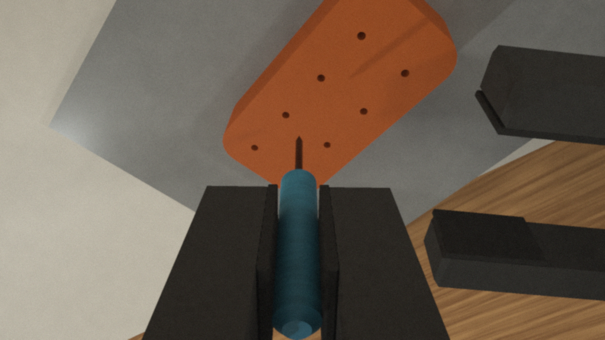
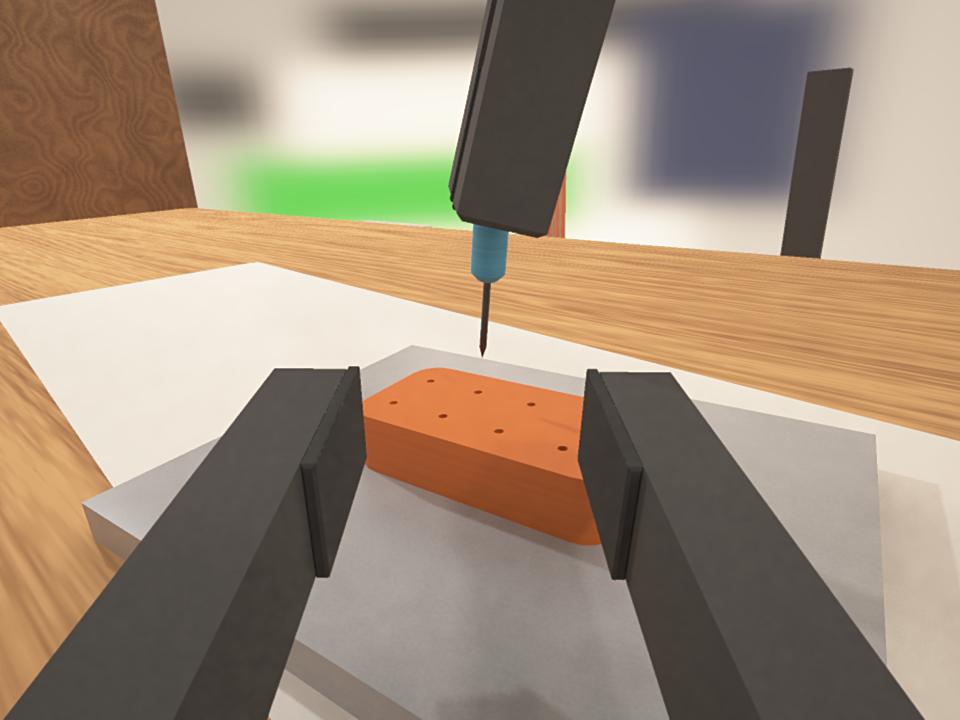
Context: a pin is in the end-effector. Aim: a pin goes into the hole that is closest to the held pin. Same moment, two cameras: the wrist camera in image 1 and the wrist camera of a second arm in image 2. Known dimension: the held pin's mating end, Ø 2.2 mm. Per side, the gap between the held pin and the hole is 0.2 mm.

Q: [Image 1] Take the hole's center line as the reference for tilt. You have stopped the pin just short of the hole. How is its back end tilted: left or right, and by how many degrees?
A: Right, 3.9°
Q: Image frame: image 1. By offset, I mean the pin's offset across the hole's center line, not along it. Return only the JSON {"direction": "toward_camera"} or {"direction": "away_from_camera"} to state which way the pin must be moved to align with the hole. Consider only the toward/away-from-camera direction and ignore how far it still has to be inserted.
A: {"direction": "away_from_camera"}
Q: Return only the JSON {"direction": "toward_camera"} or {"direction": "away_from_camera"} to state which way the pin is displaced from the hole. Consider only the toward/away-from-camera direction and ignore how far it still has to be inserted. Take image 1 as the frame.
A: {"direction": "toward_camera"}
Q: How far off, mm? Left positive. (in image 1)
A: -5.5 mm
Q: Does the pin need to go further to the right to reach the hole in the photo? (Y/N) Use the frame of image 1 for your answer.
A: N
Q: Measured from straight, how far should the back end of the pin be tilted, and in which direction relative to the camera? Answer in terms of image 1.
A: 5.8°, away from the camera
